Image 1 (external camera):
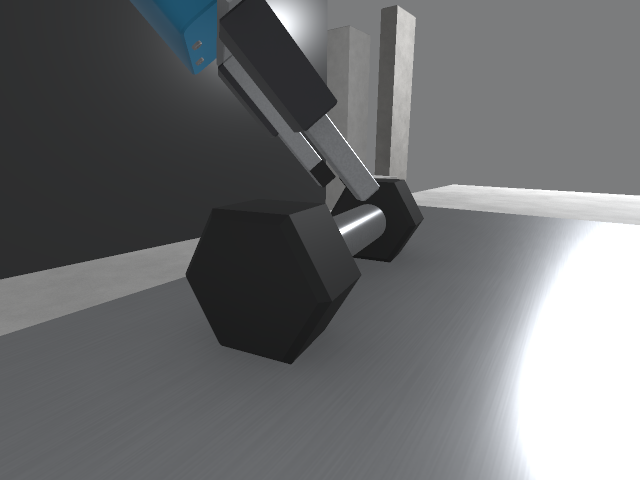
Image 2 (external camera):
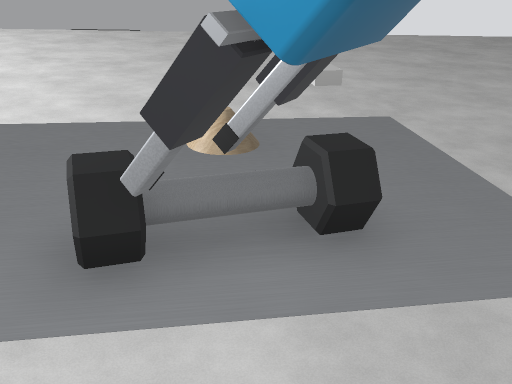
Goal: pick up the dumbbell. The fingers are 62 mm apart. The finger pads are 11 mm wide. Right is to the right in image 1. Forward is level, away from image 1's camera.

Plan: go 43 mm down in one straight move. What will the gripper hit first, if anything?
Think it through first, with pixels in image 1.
Path of the gripper's tip: [344, 186] to [343, 256]
Height above the table: 51 mm to 8 mm
After 13 mm, a finger hits the dumbbell at [355, 224].
Answer: The dumbbell
